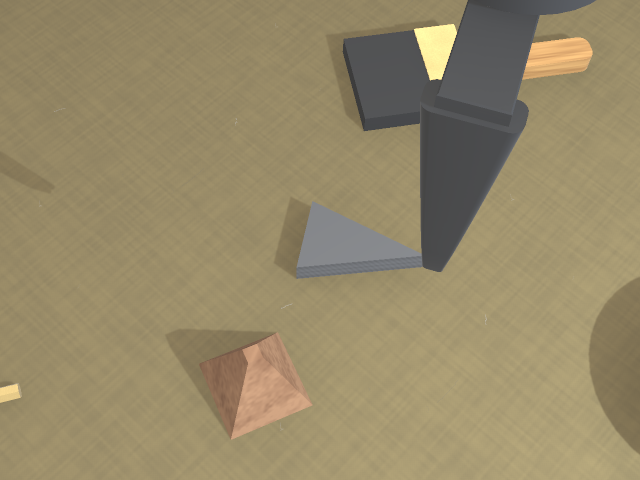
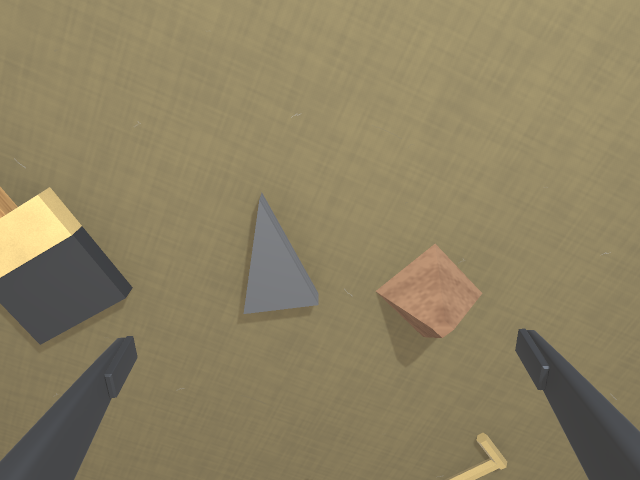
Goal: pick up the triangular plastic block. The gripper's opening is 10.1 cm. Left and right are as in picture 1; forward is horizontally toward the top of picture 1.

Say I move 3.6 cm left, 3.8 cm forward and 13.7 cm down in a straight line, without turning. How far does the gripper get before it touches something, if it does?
All the way
